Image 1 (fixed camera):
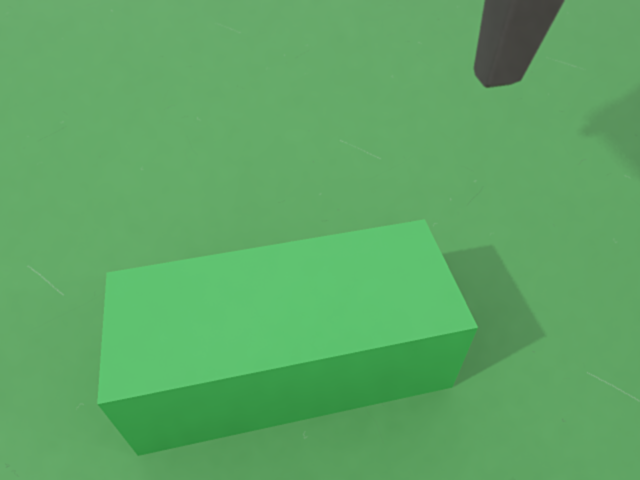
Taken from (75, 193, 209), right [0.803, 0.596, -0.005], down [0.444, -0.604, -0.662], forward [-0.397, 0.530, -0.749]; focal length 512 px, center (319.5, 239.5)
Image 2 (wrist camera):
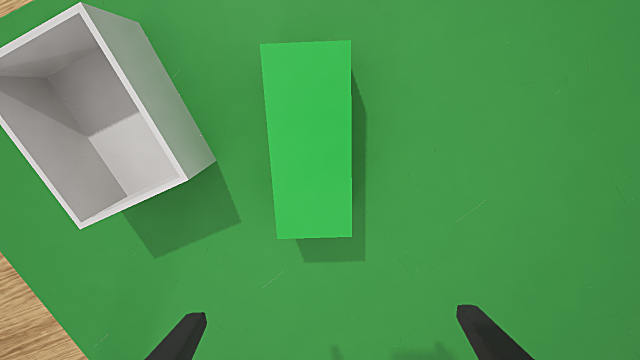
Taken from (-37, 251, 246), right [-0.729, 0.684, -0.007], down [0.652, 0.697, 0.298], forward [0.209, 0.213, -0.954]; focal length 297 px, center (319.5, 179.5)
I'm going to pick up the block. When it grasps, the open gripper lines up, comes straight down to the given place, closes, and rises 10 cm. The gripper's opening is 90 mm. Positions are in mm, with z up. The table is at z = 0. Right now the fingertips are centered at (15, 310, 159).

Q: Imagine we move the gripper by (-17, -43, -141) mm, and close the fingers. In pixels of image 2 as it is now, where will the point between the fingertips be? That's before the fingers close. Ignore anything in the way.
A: (304, 135)

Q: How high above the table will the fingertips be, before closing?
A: 18 mm

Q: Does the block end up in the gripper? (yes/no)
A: yes

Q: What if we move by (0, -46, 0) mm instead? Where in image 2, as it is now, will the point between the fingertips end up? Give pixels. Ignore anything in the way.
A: (236, 231)

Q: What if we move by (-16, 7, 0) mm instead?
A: (379, 301)

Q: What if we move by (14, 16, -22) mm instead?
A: (330, 318)

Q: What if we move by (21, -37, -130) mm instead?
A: (272, 176)

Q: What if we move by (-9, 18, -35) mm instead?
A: (369, 273)

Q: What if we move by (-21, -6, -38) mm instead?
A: (353, 222)

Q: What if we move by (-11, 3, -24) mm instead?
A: (352, 264)
